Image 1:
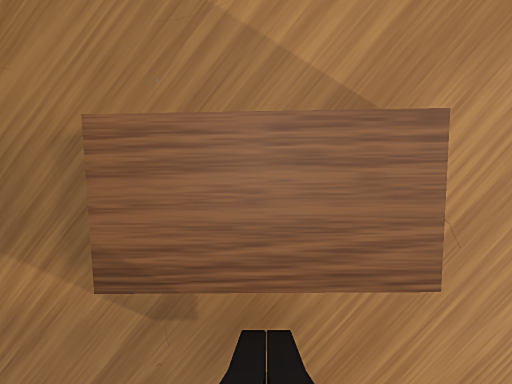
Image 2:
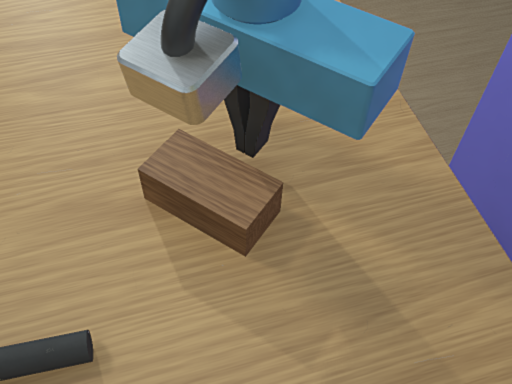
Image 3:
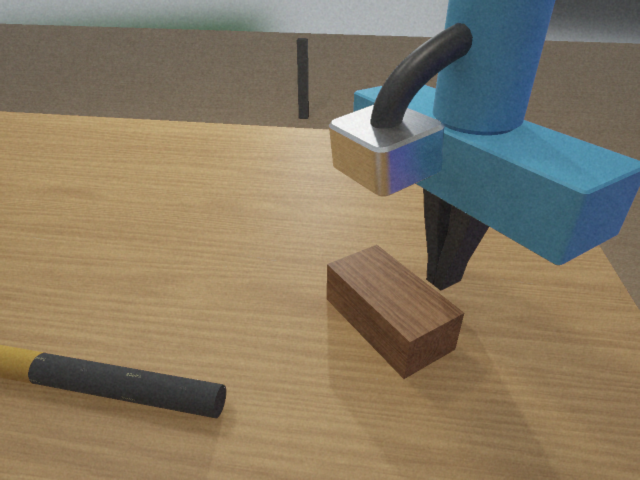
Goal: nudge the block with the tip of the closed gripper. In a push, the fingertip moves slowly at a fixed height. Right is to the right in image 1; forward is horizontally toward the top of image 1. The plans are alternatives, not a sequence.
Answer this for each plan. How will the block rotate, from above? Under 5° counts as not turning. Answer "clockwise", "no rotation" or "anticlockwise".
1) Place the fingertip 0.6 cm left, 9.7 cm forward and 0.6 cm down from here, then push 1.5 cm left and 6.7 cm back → anticlockwise
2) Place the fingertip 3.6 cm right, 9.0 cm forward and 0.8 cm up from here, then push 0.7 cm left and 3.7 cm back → clockwise
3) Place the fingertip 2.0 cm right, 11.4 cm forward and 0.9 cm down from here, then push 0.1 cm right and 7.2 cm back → clockwise
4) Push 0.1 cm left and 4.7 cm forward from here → no rotation
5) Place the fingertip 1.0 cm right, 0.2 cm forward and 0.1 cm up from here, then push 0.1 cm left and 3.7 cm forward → anticlockwise
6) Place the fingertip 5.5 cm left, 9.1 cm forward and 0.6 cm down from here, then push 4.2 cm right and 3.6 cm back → anticlockwise
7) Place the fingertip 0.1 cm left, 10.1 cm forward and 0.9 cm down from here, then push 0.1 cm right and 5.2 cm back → no rotation
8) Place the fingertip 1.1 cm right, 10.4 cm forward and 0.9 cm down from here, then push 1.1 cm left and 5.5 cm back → no rotation
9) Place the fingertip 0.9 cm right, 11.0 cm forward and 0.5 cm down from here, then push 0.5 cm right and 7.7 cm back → clockwise
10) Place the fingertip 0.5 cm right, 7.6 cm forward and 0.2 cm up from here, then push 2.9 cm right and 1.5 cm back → clockwise
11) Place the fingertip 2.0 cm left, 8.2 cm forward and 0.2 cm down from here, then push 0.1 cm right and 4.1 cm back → anticlockwise
